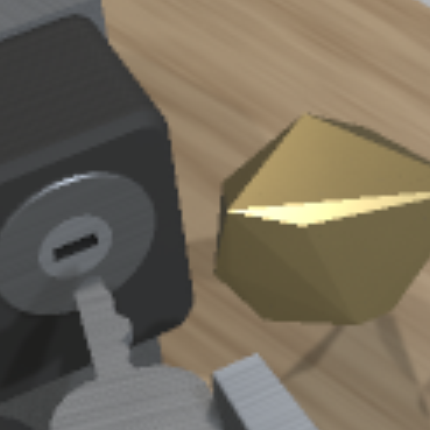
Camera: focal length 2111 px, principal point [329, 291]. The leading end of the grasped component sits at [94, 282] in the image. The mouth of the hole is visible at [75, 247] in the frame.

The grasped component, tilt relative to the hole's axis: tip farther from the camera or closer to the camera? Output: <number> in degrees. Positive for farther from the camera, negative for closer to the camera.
8
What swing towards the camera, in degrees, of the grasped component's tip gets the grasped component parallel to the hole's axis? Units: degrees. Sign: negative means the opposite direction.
8
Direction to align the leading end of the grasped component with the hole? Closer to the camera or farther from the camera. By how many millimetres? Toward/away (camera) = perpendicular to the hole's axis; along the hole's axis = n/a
closer, 2 mm
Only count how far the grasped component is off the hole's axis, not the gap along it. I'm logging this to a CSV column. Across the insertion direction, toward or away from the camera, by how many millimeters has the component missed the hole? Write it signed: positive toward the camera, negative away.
-2
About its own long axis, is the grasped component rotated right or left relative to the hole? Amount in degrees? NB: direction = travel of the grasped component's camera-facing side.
0°
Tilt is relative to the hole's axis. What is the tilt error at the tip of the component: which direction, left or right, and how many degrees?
Right, 11°
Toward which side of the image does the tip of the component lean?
Right
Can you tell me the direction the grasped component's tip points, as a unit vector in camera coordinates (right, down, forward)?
[-0.26, -0.63, 0.73]
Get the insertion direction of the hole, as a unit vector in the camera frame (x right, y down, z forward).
[-0.47, -0.62, 0.62]
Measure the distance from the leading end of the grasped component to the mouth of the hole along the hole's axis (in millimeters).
8 mm
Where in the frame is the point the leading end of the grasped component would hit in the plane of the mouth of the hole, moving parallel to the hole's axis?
[76, 255]
